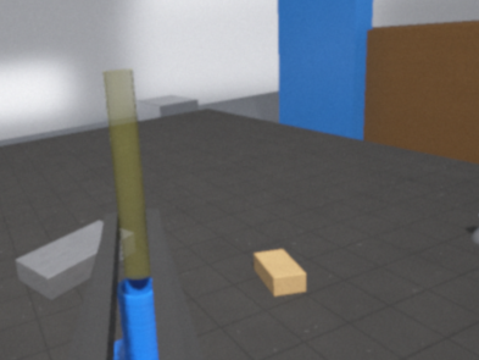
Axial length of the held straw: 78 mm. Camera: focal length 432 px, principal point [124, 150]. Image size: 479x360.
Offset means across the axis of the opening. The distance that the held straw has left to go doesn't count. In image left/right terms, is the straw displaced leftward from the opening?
No
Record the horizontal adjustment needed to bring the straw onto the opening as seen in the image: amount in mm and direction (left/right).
0.9 mm left
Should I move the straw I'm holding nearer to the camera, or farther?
I should move it nearer.
